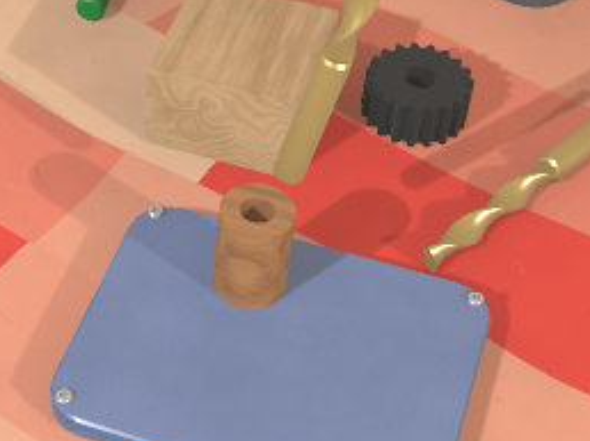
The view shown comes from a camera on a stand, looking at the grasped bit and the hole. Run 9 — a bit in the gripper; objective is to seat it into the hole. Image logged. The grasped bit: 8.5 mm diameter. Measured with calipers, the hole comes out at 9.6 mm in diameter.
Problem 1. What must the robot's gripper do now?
Swing the bit's top 11 deg to the left, pivoting on its lower end. Move the bit 6.6 mm to the left and 11.9 mm toward the viewer. Then slide it straight in.
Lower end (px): (287, 174)
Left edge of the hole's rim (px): (239, 207)
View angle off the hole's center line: 45 deg
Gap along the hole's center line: 2.9 mm
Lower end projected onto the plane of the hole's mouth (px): (286, 182)
